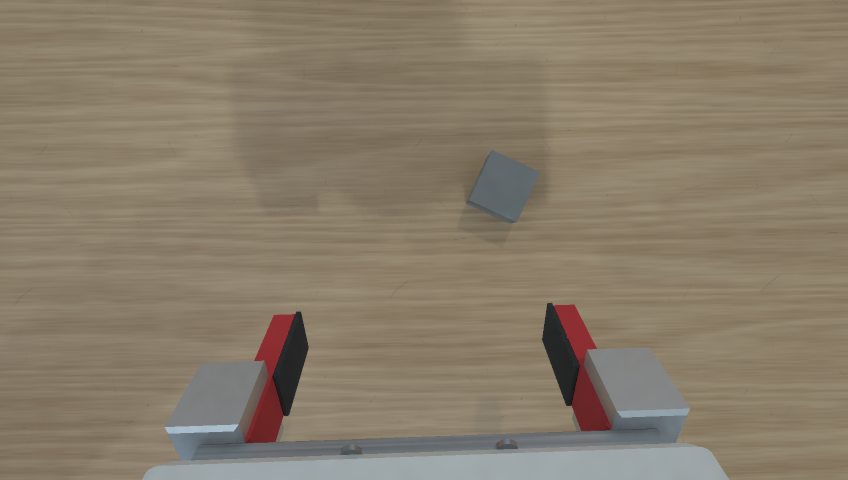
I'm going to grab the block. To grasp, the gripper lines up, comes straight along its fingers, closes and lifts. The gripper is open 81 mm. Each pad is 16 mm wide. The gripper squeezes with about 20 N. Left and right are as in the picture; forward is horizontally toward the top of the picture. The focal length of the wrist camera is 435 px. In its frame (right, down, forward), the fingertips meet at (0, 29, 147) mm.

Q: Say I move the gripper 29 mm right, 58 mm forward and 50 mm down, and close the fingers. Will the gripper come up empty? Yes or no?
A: No
